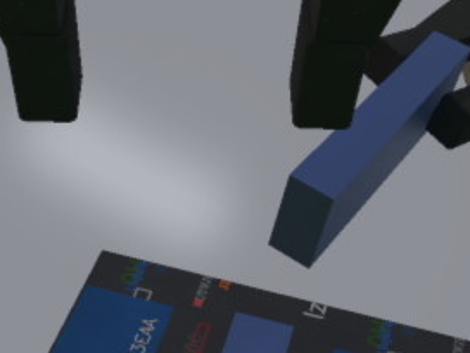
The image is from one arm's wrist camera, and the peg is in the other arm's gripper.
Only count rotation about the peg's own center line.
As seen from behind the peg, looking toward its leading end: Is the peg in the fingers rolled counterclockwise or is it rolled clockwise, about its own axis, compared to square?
Clockwise
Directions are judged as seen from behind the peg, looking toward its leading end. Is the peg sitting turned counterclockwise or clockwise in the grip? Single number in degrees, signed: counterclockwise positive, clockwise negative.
-6
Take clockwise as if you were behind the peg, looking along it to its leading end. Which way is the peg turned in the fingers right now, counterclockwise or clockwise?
Clockwise
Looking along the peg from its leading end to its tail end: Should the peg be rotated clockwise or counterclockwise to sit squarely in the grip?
Clockwise
